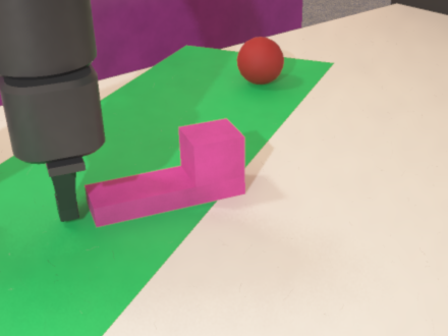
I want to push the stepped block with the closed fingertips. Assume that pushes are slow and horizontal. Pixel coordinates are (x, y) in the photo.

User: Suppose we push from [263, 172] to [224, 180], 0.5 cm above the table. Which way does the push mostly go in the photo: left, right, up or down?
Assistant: left

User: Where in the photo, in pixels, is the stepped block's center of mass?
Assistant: [185, 173]

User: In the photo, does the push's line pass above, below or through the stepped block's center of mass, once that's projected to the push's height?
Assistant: Through it

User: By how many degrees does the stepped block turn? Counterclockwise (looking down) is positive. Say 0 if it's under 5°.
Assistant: 0
